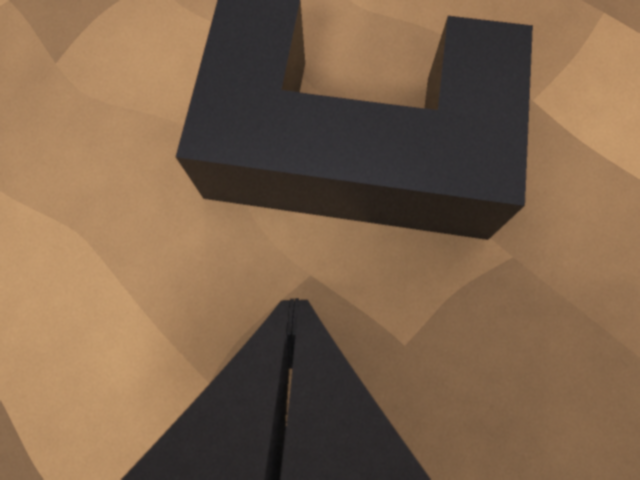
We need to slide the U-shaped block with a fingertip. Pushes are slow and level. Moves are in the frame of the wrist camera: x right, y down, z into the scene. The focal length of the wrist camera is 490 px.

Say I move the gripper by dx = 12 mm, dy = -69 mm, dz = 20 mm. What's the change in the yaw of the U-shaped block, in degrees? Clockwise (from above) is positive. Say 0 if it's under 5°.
23
